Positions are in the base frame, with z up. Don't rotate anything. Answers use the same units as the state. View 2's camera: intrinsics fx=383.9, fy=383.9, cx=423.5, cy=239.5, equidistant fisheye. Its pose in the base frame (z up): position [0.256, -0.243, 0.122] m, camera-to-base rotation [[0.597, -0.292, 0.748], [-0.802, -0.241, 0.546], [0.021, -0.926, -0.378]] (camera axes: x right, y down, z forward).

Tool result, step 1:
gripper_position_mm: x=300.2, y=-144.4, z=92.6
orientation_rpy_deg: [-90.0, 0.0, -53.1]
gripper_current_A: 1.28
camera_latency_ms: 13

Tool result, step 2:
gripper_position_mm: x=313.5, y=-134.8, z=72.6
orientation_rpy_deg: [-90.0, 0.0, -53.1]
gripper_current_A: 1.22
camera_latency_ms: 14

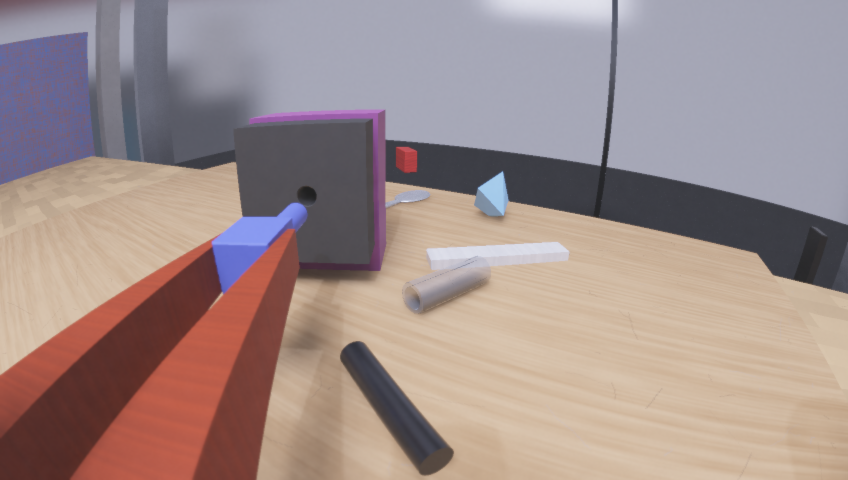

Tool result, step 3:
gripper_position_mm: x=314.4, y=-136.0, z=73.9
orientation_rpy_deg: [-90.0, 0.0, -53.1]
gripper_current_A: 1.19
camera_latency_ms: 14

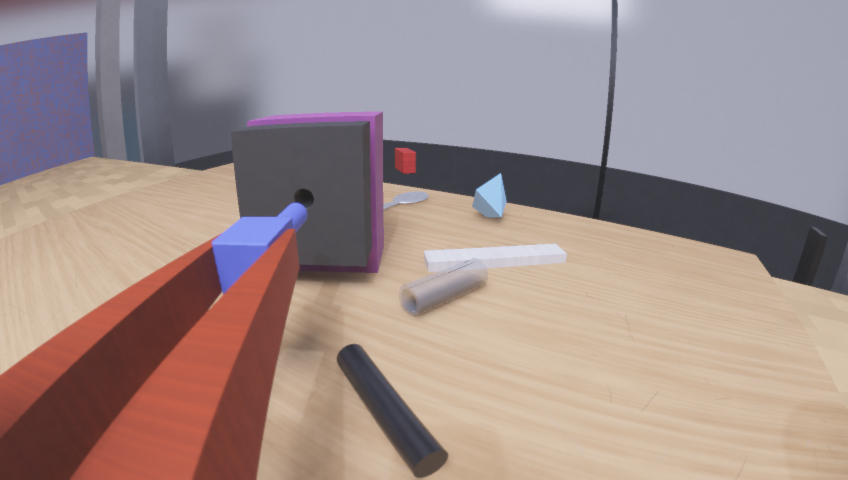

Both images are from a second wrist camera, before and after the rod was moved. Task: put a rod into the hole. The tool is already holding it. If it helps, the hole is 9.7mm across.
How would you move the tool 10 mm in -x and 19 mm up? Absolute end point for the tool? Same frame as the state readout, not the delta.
x=304.4, y=-136.0, z=92.9
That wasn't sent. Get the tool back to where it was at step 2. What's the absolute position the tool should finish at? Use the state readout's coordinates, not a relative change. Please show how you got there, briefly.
Now at x=314.4, y=-136.0, z=73.9
Move by x=-0.9, y=1.2, z=-1.3
x: 314.4 - 0.9 = 313.5
y: -136.0 + 1.2 = -134.8
z: 73.9 - 1.3 = 72.6
Answer: x=313.5, y=-134.8, z=72.6
